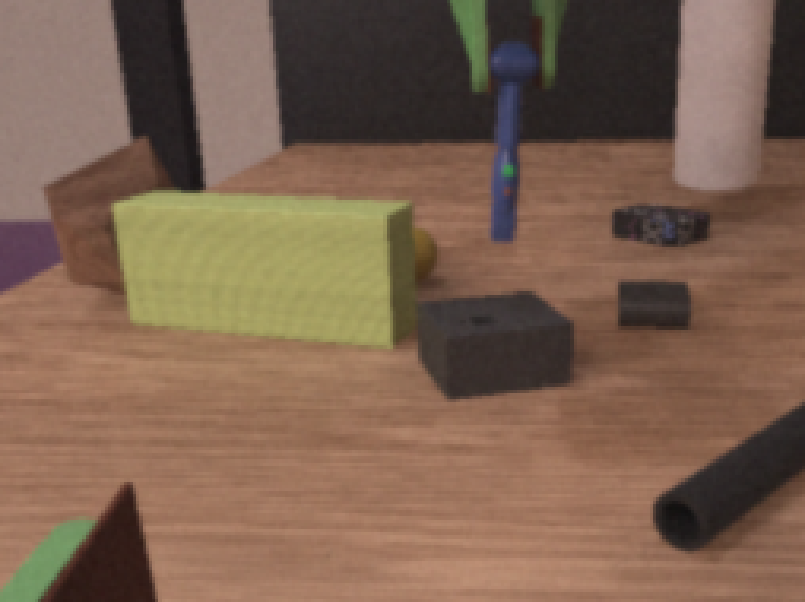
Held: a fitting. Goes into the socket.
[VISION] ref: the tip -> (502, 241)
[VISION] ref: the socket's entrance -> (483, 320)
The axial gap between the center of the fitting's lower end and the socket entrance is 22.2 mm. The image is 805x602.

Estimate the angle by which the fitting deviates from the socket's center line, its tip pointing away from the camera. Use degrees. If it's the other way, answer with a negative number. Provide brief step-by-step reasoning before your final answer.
If it were straight, the fitting would be seen about 77° from end-on
It's seen about 83° from end-on
Its tail end leans 83 - 77 = 6° away from the camera, so its tip points towards the camera
Answer: -6

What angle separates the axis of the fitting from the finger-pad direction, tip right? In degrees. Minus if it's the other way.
-6

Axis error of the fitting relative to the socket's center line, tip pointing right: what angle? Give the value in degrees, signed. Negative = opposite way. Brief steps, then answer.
Tip at (502, 241)
50 mm back along its center line: (511, 70)
If it were straight, that would be at (502, 70)
The difference has a component of 9.3 px right
At about 3.46 px/mm, that's 9.3 / 3.46 = 2.7 mm
Its tail end leans asin(2.7 / 50) = 3° that way, so its tip points left
Answer: -3

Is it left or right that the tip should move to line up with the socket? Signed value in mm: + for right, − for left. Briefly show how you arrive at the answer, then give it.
Tip at (502, 241), socket at (483, 320)
Gap along the axis ≈ 22.2 mm
Pushed straight in, it lands at (502, 310)
Its miss has a component of 18.4 px right
Scale that way ≈ 3.21 px/mm
Offset = 18.4 / 3.21 = 5.7 mm
Answer: -5.7

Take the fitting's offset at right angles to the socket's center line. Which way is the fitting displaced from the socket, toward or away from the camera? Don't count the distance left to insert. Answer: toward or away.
away

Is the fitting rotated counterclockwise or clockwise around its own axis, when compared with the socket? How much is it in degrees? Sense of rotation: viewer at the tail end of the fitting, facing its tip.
Unclear from this view: somewhere between 58° clockwise and 5° counterclockwise. I'd look again from closer, or from another side.

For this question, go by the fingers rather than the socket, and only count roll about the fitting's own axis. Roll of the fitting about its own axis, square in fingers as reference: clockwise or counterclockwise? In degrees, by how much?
Hard to tell from this view: probably between 46° clockwise and 18° counterclockwise. A closer look or another angle would help.
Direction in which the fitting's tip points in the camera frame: [-0.04, 0.96, 0.27]
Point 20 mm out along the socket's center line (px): (483, 256)
